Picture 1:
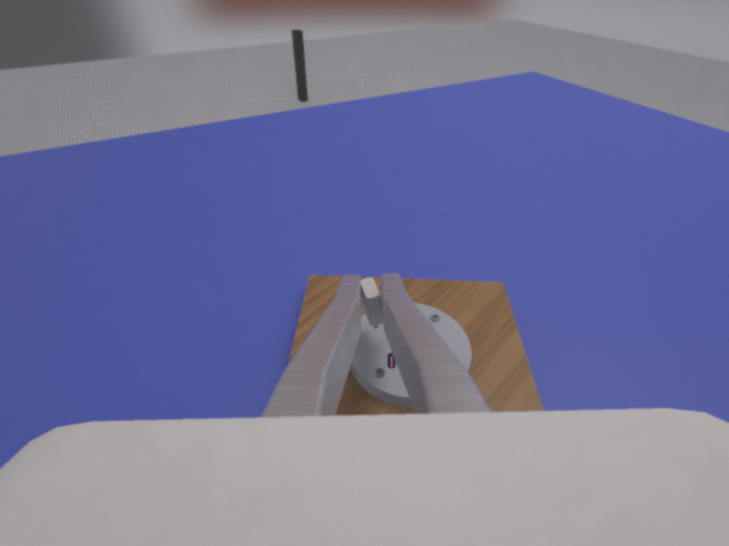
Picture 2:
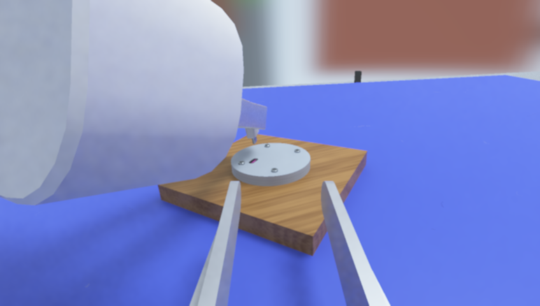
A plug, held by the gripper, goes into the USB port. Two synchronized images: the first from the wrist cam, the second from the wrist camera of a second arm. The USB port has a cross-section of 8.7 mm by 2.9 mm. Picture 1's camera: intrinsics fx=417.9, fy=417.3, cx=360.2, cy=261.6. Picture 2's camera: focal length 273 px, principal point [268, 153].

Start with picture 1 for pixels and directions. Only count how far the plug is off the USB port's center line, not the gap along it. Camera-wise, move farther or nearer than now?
Nearer
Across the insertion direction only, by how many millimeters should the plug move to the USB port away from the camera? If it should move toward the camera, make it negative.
-17.7 mm
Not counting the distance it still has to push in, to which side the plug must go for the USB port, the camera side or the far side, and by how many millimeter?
To the camera side, 17.7 mm.
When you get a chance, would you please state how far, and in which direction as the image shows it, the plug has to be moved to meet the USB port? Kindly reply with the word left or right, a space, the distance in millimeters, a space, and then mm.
right 9.8 mm
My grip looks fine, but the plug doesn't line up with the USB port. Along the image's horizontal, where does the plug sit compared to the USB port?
To the left of it.
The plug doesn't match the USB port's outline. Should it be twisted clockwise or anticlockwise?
clockwise
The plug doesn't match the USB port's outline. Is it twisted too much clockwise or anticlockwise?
anticlockwise
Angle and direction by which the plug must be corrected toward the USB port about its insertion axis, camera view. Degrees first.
20° clockwise
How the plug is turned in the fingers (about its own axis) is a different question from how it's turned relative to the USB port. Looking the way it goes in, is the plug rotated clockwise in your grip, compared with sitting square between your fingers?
No
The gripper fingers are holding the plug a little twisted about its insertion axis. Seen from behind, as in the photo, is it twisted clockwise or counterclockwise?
Counterclockwise
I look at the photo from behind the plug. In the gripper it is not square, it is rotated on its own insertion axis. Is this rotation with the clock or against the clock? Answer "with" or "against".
against
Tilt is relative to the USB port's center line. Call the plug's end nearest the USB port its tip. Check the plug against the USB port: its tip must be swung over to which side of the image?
Left
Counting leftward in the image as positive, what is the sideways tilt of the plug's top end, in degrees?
5°
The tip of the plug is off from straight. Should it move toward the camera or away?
toward
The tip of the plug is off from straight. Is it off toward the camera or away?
away
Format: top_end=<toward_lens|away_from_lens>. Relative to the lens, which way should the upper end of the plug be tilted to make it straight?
top_end=away_from_lens
